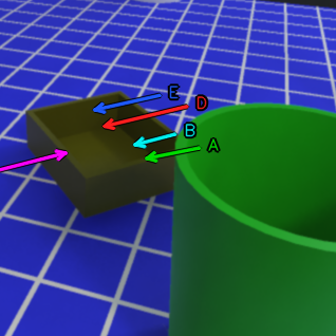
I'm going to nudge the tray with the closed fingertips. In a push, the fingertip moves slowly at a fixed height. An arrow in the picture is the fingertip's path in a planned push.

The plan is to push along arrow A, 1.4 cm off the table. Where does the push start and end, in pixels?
From (199, 148) to (147, 158)

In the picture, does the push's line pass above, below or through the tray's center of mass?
Below it

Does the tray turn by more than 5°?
Yes.
